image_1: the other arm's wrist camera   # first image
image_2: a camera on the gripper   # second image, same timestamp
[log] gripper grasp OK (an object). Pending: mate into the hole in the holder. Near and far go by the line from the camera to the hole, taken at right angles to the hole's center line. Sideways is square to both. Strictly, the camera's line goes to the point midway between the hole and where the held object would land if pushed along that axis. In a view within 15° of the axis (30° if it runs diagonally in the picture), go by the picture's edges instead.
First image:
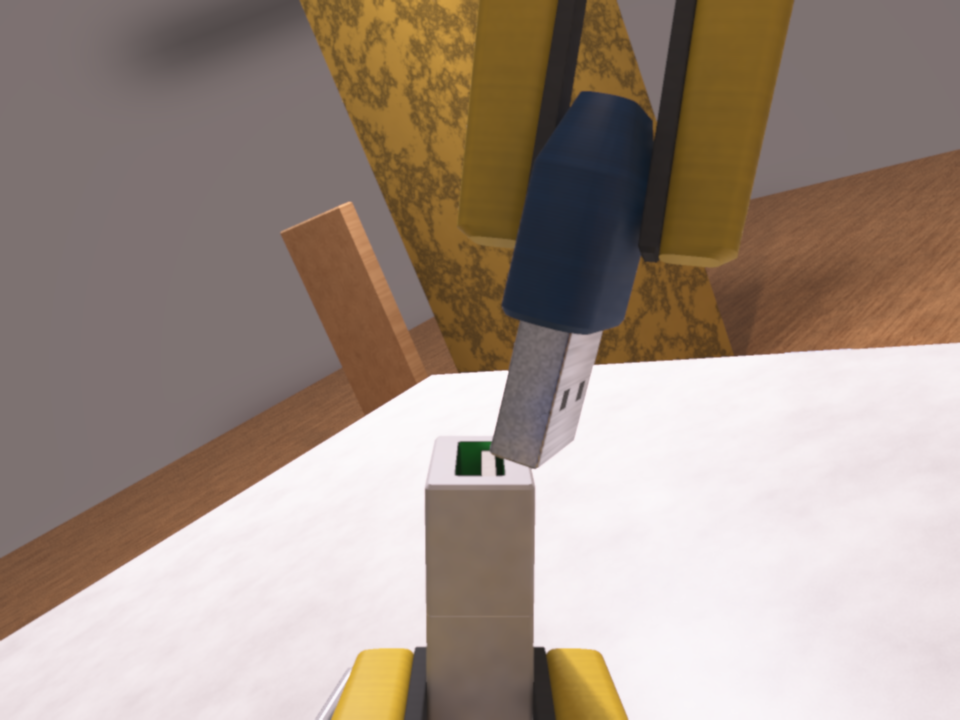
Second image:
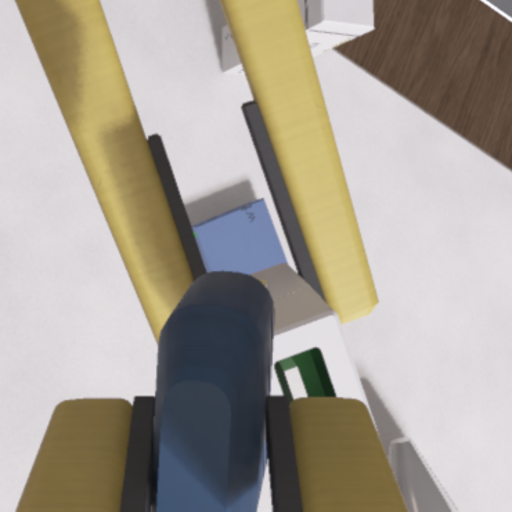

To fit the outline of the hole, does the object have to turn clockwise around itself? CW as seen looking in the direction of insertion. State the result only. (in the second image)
no

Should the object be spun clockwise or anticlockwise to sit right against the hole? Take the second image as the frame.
anticlockwise

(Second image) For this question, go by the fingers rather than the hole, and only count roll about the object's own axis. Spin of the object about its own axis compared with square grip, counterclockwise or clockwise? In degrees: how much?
3° clockwise

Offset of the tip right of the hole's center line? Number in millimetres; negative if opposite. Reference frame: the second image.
-3

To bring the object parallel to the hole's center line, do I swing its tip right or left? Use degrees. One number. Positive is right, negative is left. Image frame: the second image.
-12

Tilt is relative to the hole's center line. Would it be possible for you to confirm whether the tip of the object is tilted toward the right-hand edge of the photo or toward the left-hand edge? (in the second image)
It is tilted toward the right-hand edge.

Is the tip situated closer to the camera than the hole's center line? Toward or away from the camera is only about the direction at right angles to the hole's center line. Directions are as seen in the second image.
yes

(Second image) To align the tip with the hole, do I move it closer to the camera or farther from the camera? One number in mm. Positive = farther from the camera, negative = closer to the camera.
11
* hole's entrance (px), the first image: (479, 457)
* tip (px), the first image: (534, 447)
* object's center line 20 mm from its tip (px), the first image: (588, 228)
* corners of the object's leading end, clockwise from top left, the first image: (487, 454), (531, 428), (574, 442), (537, 471)
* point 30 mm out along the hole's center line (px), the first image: (479, 161)
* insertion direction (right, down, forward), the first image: [0.00, 0.99, 0.17]
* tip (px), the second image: (240, 341)
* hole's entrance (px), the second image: (316, 414)
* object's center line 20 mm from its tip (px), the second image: (213, 413)
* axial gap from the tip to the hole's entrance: 4 mm
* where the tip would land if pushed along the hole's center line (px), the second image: (236, 331)
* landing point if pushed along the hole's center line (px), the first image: (533, 490)

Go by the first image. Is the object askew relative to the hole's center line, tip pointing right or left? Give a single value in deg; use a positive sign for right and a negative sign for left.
-13

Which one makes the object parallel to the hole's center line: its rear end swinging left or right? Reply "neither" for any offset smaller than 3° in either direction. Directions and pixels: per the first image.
left
